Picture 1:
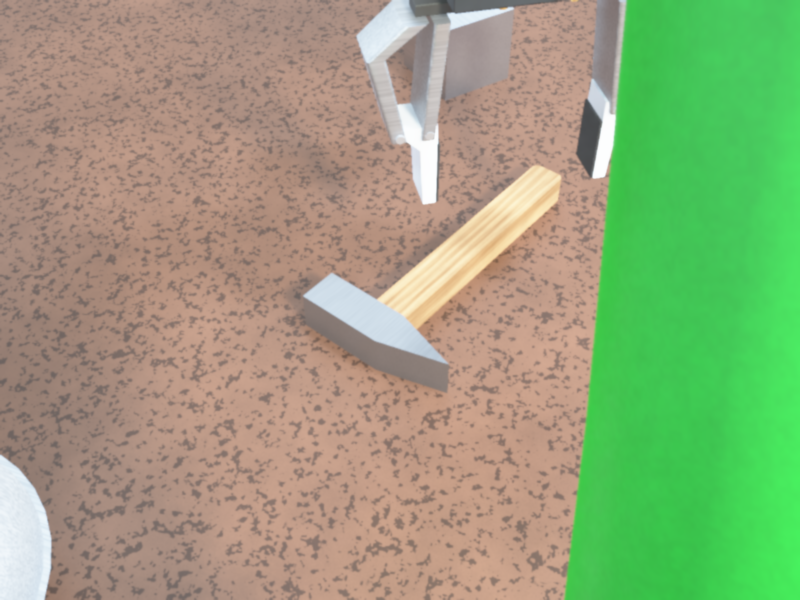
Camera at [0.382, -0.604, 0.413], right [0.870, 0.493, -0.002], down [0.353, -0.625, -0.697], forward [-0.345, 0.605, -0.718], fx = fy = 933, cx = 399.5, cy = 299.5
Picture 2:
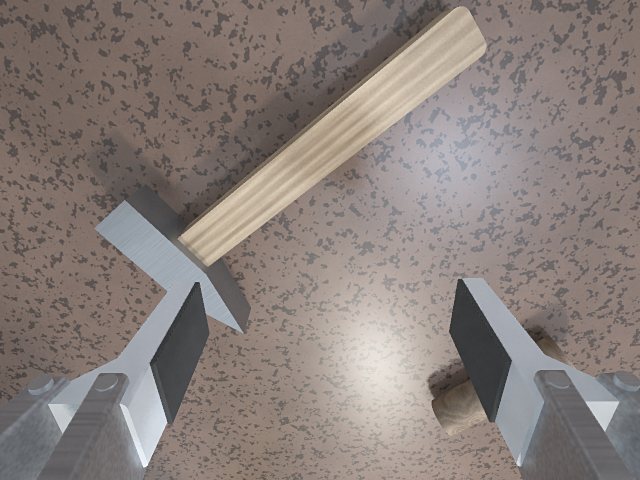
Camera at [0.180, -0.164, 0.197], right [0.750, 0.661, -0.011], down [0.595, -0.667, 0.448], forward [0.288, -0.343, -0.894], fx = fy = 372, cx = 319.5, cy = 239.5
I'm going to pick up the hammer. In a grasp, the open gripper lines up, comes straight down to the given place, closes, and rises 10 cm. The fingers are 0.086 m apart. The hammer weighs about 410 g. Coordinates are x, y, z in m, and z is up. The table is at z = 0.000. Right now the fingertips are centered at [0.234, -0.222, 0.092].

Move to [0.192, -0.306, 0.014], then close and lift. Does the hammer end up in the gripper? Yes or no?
Yes

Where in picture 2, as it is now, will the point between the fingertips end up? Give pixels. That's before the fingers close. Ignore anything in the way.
[175, 274]

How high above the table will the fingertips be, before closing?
0.014 m

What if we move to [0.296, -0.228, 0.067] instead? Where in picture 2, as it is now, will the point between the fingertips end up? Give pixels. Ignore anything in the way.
[420, 355]

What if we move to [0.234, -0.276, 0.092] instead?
[236, 391]

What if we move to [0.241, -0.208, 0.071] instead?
[366, 261]

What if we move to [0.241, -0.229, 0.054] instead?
[328, 274]
